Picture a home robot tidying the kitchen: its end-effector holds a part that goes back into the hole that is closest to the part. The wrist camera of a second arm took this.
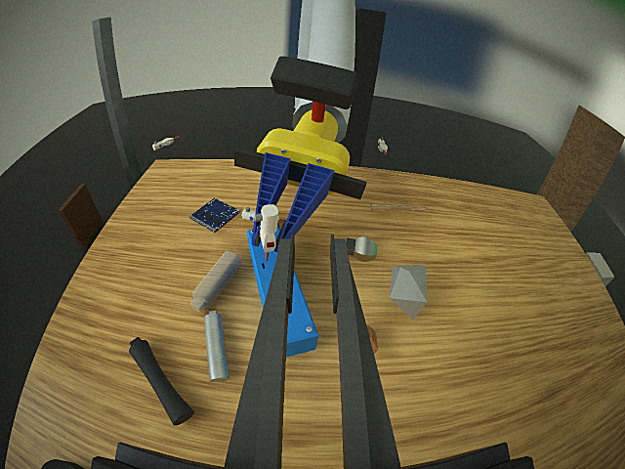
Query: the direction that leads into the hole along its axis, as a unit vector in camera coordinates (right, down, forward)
[-0.07, 0.72, 0.69]
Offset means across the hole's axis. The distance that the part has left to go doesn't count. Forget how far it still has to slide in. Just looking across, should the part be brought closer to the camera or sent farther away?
farther away
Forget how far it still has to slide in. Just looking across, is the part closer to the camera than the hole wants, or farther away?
closer
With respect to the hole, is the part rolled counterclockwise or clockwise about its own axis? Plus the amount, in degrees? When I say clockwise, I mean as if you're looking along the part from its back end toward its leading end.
Can't tell exactly from this view: somewhere between 33° clockwise and 15° counterclockwise. I'd look again from closer, or from another side.
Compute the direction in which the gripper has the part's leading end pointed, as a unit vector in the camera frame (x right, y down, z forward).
[-0.17, 0.63, 0.76]
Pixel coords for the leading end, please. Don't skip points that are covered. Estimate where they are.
(266, 258)
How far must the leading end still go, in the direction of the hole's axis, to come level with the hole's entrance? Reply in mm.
12.0 mm
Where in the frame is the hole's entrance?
(263, 265)
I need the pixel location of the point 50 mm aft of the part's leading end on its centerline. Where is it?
(269, 215)
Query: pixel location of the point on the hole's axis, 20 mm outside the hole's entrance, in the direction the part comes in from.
(261, 249)
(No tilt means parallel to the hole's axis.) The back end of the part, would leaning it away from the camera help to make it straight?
Yes
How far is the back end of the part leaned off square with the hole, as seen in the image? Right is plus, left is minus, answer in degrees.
5°
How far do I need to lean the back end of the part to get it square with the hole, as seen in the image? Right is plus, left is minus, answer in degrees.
-5°
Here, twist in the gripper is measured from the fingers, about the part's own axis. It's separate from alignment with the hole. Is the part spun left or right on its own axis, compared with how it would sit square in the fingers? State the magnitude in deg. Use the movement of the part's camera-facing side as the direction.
Unclear from this view: somewhere between 9° left and 39° right. I'd look again from closer, or from another side.
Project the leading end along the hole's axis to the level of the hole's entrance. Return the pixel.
(267, 268)
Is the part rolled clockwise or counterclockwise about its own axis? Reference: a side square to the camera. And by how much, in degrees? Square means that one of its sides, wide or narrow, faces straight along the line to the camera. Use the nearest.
Hard to tell from this view: probably between 11° clockwise and 37° counterclockwise. I'd look again from closer, or from another side.
